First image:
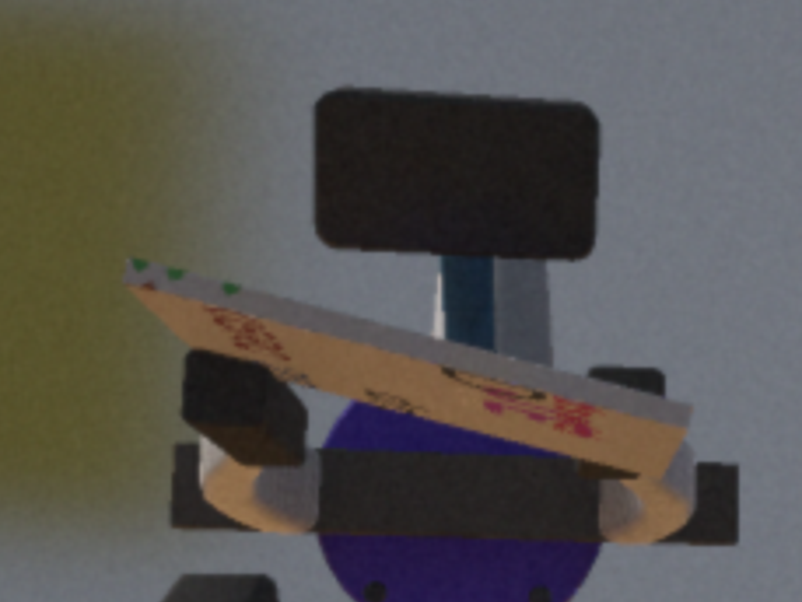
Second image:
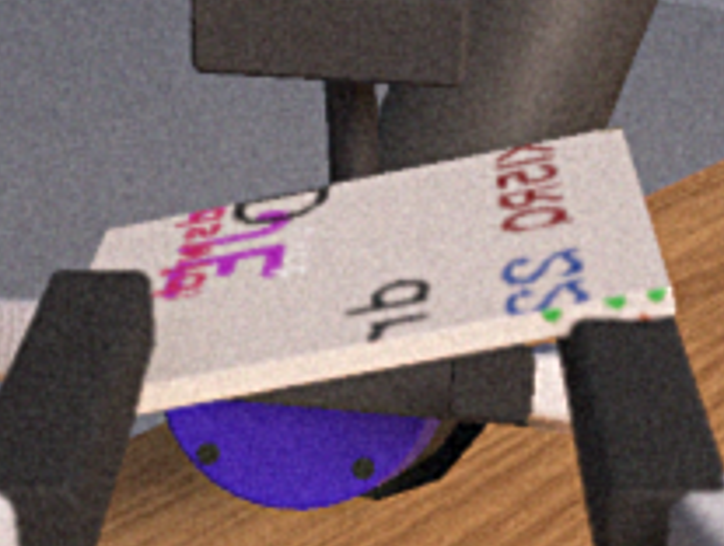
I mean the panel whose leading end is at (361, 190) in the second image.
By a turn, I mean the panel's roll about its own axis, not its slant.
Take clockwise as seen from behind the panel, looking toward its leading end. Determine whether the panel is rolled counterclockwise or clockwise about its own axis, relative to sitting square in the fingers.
counterclockwise
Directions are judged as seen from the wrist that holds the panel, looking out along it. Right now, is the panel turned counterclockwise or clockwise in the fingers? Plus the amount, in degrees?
counterclockwise, 13 degrees
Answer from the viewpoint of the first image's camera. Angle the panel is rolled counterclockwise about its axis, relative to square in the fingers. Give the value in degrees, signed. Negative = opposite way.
-13
